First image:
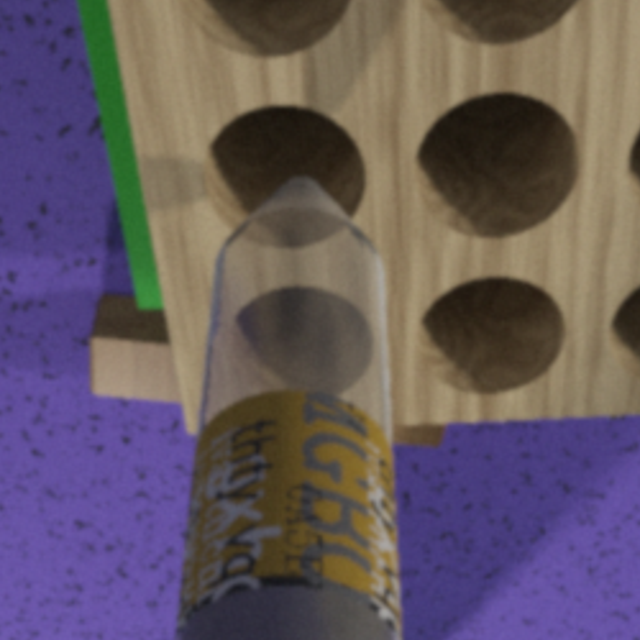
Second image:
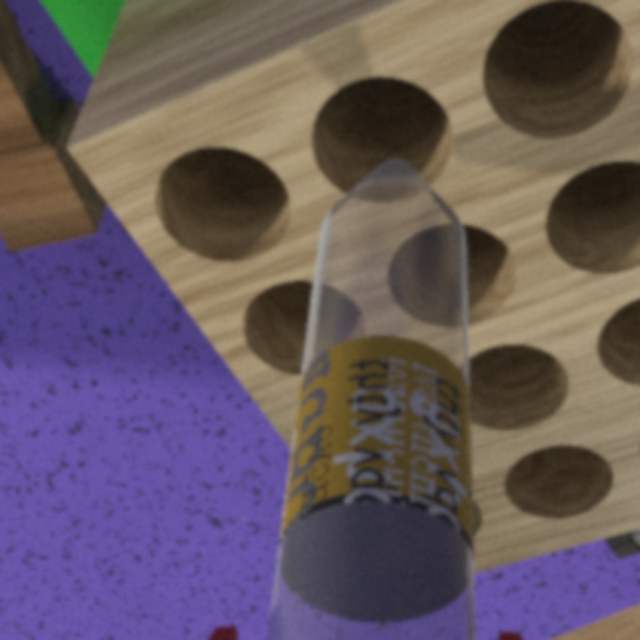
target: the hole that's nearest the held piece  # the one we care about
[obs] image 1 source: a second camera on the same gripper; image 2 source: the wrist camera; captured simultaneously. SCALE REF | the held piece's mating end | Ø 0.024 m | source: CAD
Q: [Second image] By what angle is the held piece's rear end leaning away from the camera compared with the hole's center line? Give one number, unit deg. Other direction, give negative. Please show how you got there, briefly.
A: Tip at x=396, y=172
50 mm back along its center line: x=386, y=362
If it were straight, that would be at x=395, y=358
The difference has a component of 3.4 px away from the camera
At about 5.19 px/mm, that's 3.4 / 5.19 = 0.7 mm
Its rear end leans asin(0.7 / 50) = 1° that way, so its tip points towards the camera
Answer: +1
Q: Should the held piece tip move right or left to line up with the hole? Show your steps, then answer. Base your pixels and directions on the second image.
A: Tip at x=396, y=172, hole at x=382, y=142
Gap along the axis ≈ 6.8 mm
Pushed straight in, it lands at x=396, y=152
Its miss has a component of 14.4 px right
Scale that way ≈ 5.54 px/mm
Offset = 14.4 / 5.54 = 2.6 mm
Answer: left
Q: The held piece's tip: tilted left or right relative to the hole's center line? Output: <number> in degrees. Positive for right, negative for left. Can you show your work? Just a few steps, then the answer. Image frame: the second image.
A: Tip at x=396, y=172
50 mm back along its center line: x=386, y=362
If it were straight, that would be at x=395, y=358
The difference has a component of 9.5 px left
At about 6.89 px/mm, that's 9.5 / 6.89 = 1.4 mm
Its rear end leans asin(1.4 / 50) = 2° that way, so its tip points right
Answer: +2
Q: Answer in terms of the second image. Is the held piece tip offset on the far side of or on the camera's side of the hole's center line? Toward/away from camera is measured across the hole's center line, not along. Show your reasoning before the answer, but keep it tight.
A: The second image: tip at x=396, y=172, hole at x=382, y=142
The first image: tip at x=301, y=193, hole at x=284, y=179
Let g be the gap along the axis, d the offset away from the second image's camera, and s the offset to the right in the second image
s ≈ 2.6 mm
In the second image it looks 5.1 mm out along the axis: 0.51 g + 0.86 d - 0.01 s = 5.1
In the first image it looks 2.6 mm across the axis (right is positive): 0.95 d + 0.3 s = 2.6
Solving: g = 6.8 mm, d = 1.9 mm
Answer: far side
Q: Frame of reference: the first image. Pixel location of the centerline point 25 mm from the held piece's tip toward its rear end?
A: x=298, y=295
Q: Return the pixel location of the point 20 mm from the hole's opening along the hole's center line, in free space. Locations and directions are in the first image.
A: x=280, y=252
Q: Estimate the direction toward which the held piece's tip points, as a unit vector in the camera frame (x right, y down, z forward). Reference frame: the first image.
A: [0.00, -0.72, 0.70]
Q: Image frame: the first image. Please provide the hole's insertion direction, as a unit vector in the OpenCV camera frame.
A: [0.00, -0.70, 0.72]
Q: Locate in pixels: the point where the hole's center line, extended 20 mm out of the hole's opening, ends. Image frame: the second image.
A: x=381, y=204
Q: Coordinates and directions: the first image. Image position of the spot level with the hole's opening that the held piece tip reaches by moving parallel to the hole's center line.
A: x=301, y=170
